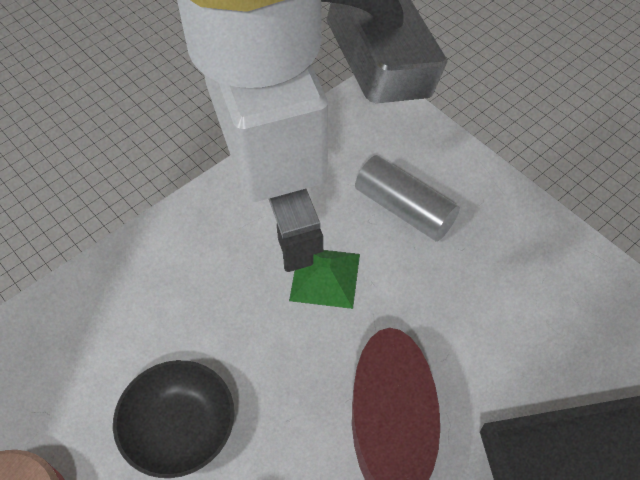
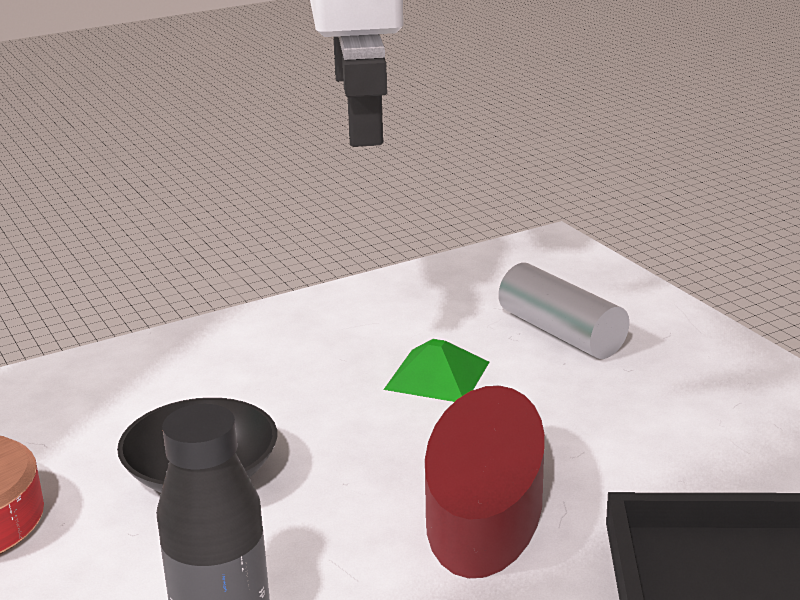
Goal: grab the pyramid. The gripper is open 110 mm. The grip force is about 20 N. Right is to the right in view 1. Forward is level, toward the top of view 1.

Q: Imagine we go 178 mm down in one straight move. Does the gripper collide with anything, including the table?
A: No
